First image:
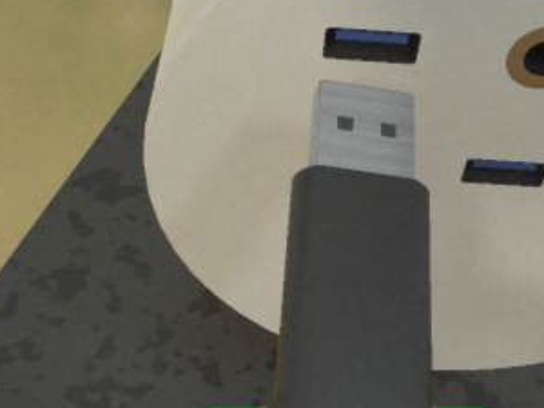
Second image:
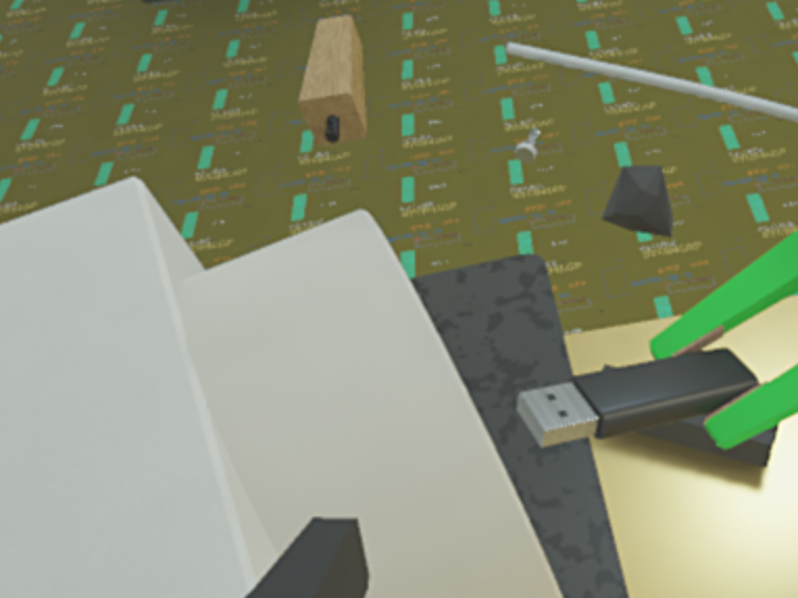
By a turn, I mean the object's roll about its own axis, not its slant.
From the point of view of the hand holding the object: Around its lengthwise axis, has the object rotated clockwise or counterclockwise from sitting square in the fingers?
Clockwise
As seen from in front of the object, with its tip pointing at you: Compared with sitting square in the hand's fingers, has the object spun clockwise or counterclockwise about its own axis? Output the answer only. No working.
Counterclockwise
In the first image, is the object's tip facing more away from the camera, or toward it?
Away
